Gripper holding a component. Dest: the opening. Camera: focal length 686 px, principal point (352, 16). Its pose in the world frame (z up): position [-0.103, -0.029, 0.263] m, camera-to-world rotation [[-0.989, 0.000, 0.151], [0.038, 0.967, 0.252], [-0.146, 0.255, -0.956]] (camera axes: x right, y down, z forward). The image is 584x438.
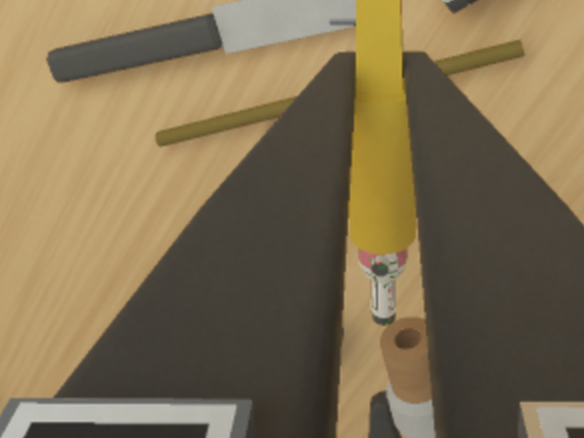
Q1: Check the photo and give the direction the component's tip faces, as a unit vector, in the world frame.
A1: [0.02, 1.00, -0.09]
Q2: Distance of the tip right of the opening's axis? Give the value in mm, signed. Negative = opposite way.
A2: -4
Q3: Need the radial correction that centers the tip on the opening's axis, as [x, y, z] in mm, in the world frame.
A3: [-2.6, -0.9, -4.8]
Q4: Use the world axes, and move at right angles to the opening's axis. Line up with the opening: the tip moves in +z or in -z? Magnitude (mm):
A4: -z, 5 mm
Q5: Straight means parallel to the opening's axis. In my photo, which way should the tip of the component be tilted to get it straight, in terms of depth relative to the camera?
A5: Toward the camera
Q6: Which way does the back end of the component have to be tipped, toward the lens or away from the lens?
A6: Away from the lens
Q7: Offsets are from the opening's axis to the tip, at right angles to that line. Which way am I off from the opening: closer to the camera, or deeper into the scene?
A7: Closer to the camera.
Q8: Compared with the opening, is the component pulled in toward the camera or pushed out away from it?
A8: Pulled in
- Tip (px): (383, 316)
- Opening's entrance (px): (407, 338)
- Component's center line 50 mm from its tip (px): (380, 108)
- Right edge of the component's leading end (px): (395, 315)
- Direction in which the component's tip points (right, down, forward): [0.03, 0.94, 0.34]
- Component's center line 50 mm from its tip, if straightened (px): (329, 113)
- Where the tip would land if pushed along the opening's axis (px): (394, 356)
